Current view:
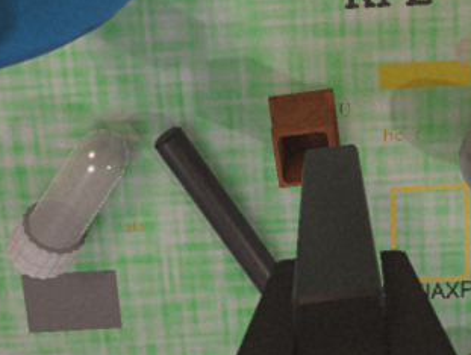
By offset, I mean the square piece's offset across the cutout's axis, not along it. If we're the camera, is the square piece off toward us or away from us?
toward us
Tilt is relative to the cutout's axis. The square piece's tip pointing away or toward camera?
away
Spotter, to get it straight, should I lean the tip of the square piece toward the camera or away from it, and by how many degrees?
Toward the camera, 7°
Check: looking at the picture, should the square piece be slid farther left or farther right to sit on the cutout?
Farther left
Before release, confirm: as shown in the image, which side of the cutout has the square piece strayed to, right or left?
Right
